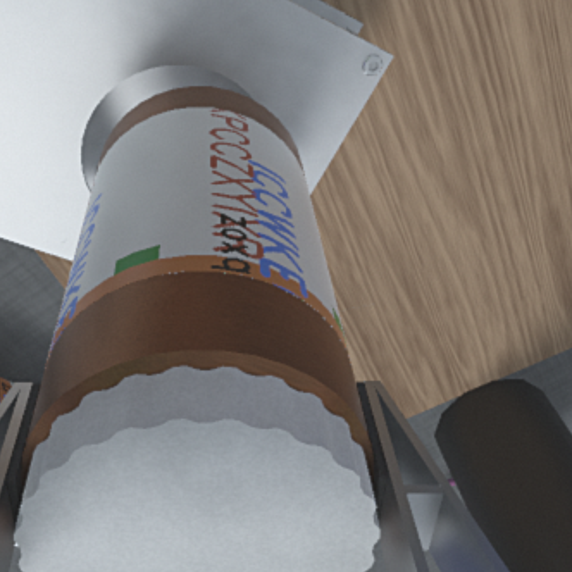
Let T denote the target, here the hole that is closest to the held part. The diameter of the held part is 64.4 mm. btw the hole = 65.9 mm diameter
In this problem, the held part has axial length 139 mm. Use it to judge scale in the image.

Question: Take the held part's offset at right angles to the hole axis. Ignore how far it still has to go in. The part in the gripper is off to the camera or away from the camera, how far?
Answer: To the camera, 2.5 mm.

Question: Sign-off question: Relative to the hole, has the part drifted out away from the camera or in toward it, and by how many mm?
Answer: In toward the camera, 2.5 mm

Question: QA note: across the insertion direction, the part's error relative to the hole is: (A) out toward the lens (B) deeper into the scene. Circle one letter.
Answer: A

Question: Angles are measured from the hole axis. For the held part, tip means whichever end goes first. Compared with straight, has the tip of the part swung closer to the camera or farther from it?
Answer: farther

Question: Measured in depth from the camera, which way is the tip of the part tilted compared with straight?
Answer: Away from the camera

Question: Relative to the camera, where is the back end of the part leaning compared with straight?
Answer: Toward the camera

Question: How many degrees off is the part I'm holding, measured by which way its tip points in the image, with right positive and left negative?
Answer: 6.0°

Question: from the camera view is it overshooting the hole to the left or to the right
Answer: to the right
